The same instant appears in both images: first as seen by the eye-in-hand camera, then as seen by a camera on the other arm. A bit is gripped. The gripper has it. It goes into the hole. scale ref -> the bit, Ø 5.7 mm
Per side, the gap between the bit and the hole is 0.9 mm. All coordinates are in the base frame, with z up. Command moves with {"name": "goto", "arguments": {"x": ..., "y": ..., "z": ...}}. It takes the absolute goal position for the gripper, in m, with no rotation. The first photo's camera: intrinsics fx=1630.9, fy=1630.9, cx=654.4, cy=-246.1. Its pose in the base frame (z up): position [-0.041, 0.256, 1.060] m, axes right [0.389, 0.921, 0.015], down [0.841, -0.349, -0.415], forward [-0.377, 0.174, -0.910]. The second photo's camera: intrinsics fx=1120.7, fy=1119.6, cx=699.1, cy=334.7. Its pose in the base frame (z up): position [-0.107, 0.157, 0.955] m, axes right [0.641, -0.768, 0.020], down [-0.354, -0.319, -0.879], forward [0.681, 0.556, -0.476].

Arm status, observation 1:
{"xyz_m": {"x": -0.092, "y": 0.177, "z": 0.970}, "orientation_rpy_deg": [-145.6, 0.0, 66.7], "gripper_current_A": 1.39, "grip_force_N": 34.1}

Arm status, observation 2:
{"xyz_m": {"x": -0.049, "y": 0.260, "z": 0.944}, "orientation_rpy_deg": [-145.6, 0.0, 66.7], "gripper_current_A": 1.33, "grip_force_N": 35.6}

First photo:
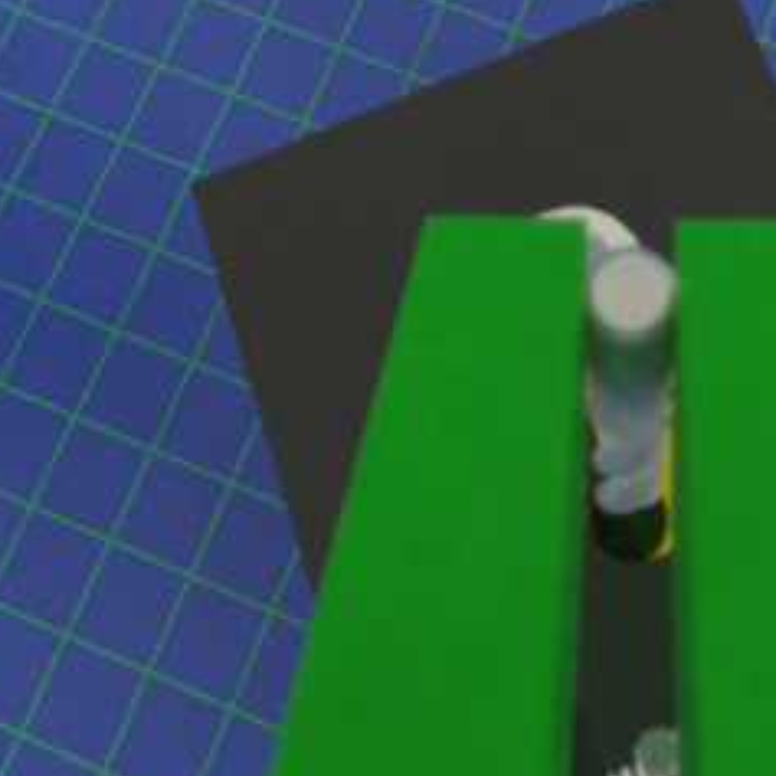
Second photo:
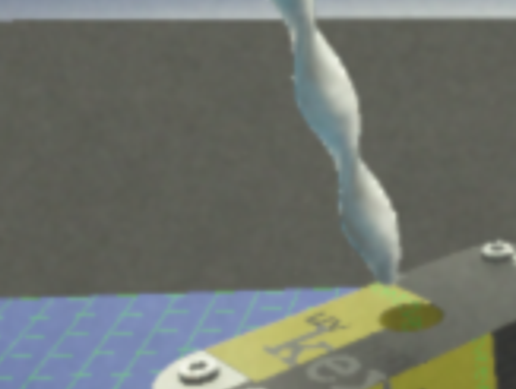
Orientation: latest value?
[-145.6, 0.0, 66.7]
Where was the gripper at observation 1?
{"x": -0.092, "y": 0.177, "z": 0.970}
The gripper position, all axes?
{"x": -0.049, "y": 0.260, "z": 0.944}
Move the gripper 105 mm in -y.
{"name": "goto", "arguments": {"x": -0.049, "y": 0.155, "z": 0.944}}
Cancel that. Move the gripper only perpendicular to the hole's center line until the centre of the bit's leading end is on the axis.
{"name": "goto", "arguments": {"x": -0.047, "y": 0.259, "z": 0.944}}
